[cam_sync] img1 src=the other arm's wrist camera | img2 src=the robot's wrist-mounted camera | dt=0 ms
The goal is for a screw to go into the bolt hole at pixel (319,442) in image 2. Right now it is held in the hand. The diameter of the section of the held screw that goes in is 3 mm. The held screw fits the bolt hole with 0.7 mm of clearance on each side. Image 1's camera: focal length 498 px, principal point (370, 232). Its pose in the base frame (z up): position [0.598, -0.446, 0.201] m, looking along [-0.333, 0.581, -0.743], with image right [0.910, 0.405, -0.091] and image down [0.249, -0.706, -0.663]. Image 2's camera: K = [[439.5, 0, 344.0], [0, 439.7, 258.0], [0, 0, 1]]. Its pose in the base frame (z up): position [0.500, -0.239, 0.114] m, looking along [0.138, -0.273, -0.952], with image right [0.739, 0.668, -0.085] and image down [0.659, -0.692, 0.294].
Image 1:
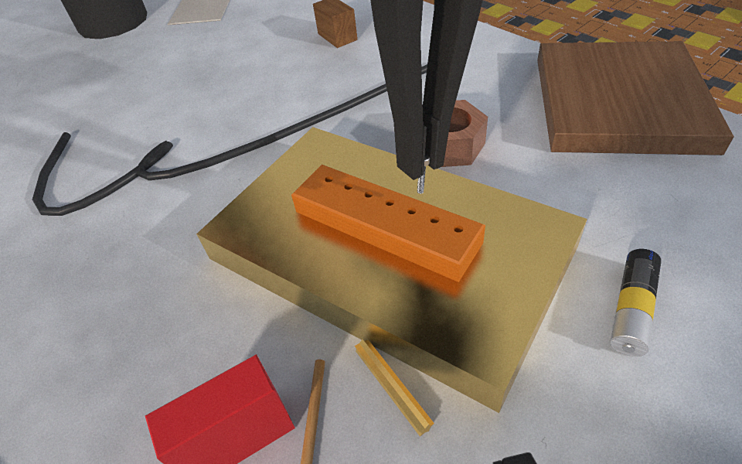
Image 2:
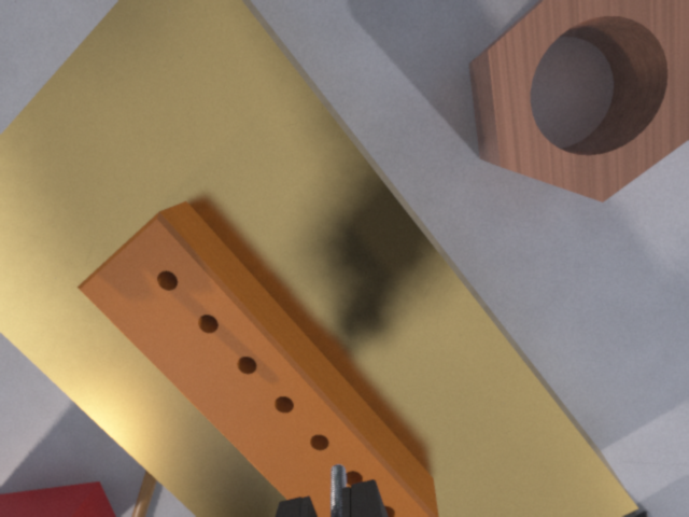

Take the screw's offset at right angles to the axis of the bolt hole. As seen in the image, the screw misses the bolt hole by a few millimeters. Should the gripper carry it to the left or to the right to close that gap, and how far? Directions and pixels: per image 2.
To the left, 4.8 mm

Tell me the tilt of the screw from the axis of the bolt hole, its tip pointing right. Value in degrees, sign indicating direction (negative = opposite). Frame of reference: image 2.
-6

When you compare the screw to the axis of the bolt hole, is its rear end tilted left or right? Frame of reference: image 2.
right

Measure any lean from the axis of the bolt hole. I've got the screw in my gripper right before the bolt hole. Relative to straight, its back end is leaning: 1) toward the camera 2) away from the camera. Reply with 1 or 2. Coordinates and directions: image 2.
1

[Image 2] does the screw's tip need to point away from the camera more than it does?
no
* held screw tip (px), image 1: (420, 191)
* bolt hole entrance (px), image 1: (411, 210)
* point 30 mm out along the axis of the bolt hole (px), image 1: (409, 161)
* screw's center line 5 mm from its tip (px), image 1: (421, 183)
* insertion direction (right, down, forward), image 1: [0.09, 0.66, 0.74]
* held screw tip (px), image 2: (338, 469)
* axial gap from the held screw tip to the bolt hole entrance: 9.1 mm
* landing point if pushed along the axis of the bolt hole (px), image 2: (342, 438)
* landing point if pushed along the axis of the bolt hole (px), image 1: (420, 205)

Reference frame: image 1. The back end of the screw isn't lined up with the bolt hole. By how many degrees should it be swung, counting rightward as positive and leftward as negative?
-5°

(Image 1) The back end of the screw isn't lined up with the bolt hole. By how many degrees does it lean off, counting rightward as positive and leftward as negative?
+5°
